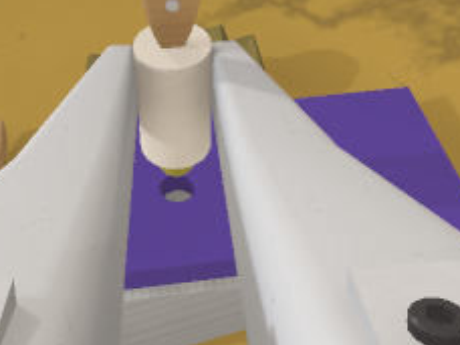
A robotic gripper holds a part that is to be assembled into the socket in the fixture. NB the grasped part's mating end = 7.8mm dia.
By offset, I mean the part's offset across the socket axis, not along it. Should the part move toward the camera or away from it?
away
